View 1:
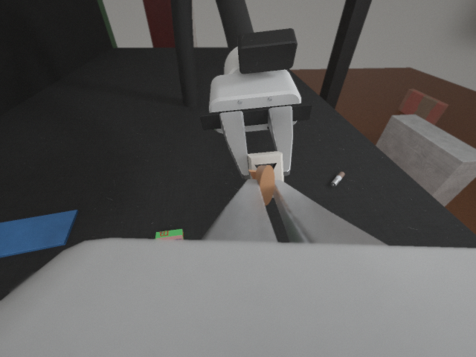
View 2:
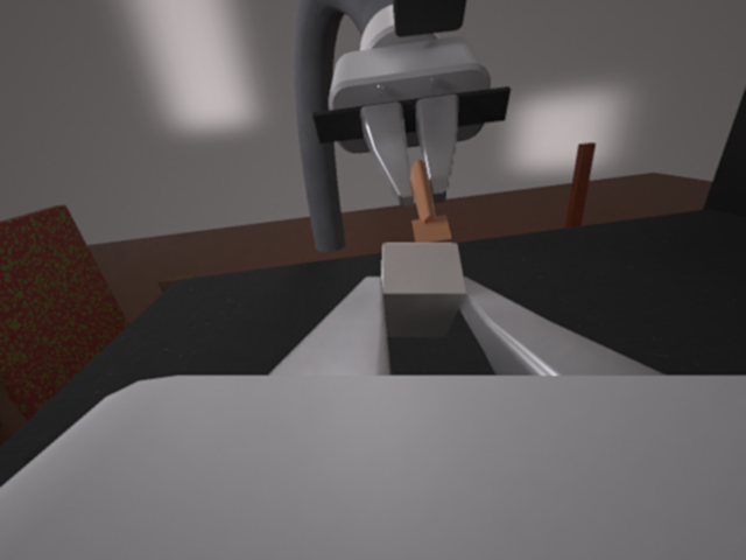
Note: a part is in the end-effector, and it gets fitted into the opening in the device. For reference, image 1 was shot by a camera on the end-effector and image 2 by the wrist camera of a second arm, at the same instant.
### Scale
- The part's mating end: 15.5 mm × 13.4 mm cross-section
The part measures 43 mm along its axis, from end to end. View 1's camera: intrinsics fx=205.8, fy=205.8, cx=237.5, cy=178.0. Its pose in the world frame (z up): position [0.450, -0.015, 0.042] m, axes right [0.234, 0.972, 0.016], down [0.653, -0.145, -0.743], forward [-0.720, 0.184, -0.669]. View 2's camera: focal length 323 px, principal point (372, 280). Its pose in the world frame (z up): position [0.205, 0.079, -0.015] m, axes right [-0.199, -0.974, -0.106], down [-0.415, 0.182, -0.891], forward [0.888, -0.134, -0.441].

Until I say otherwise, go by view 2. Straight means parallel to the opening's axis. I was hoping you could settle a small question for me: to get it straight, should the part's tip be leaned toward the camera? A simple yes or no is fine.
Yes

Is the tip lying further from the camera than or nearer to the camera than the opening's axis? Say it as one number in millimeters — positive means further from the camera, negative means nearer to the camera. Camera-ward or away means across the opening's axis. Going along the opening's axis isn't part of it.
4.0

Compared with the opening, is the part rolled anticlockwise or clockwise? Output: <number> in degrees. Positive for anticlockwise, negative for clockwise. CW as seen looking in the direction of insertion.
-10

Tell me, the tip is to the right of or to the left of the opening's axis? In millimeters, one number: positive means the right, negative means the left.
7.9

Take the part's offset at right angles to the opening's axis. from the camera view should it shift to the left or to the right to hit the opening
to the left

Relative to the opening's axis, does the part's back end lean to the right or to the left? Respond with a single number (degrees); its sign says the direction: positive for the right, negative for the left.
-4

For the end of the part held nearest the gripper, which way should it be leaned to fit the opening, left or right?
right

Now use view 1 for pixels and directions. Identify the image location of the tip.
(257, 175)

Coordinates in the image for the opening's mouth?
(266, 170)

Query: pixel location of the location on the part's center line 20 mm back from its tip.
(261, 179)

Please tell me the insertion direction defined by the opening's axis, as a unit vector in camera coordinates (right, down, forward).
[0.02, -0.20, 0.98]

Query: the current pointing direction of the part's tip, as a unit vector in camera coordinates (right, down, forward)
[-0.05, -0.15, 0.99]

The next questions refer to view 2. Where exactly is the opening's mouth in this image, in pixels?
(416, 259)

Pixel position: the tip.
(433, 247)

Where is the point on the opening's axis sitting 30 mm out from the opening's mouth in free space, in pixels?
(412, 208)

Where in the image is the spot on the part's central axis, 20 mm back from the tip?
(426, 213)

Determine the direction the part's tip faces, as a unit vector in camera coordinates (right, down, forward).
[0.07, 0.86, -0.51]

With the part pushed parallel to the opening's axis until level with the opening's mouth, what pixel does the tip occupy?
(435, 263)

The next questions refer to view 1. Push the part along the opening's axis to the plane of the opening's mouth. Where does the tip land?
(256, 173)
